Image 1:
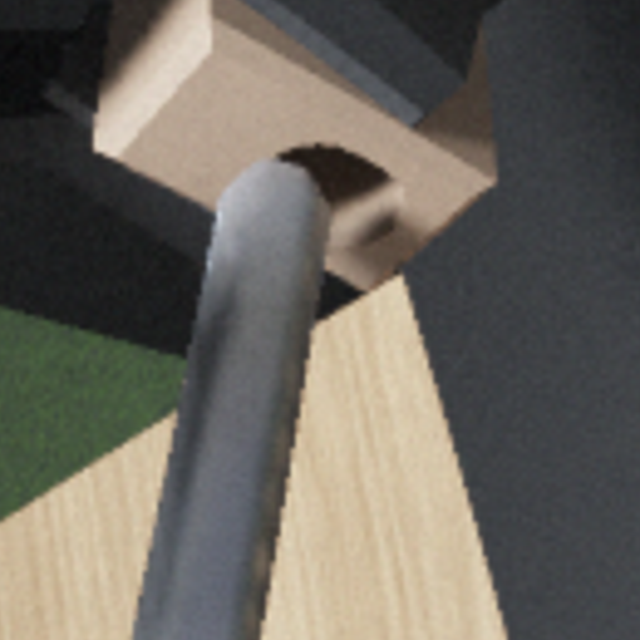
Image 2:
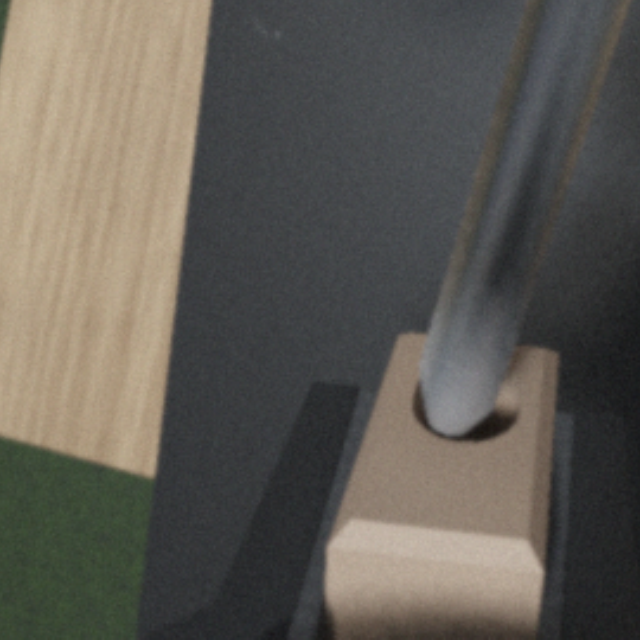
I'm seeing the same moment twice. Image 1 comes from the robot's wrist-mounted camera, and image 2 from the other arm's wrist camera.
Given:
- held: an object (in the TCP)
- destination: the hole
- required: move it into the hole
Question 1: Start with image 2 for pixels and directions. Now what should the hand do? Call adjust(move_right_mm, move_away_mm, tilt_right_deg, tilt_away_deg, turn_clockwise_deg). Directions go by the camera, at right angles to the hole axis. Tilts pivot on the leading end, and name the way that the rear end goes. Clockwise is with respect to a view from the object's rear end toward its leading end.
adjust(2.1, 6.6, -11, 1, 20)
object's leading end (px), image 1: (282, 177)
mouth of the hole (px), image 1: (331, 196)
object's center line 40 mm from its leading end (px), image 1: (212, 552)
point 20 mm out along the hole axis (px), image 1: (328, 349)
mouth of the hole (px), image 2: (468, 396)
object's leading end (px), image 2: (447, 413)
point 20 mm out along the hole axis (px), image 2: (481, 240)
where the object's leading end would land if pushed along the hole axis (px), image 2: (445, 436)
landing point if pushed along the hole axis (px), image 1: (282, 156)
